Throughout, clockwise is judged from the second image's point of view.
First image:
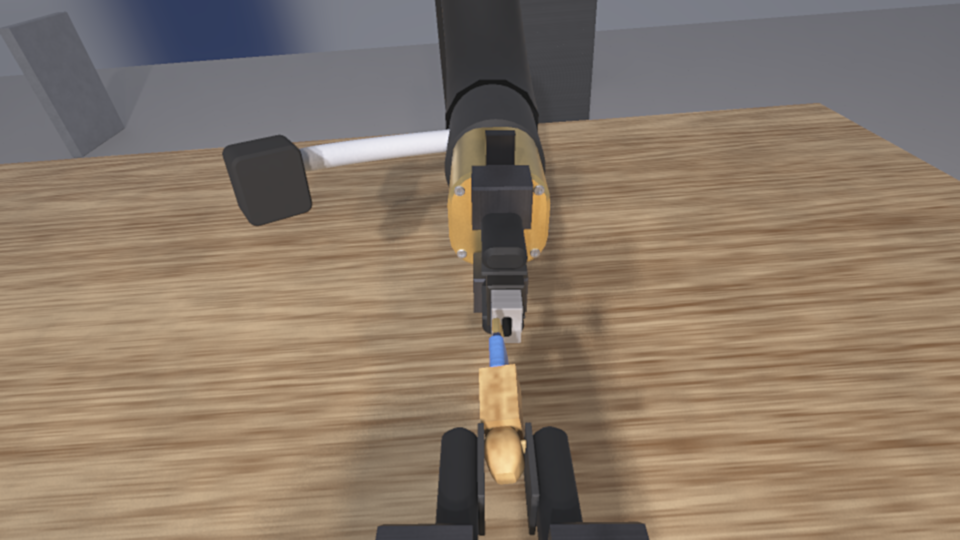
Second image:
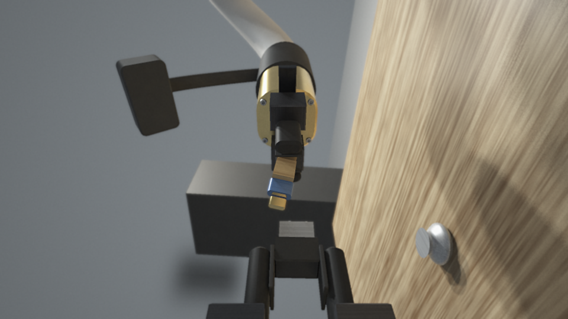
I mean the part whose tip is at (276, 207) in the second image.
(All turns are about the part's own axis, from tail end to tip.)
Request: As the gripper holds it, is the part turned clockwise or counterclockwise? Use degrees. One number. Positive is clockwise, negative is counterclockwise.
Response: 10
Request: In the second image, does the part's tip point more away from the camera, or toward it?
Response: toward
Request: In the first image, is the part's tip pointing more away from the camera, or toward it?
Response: away
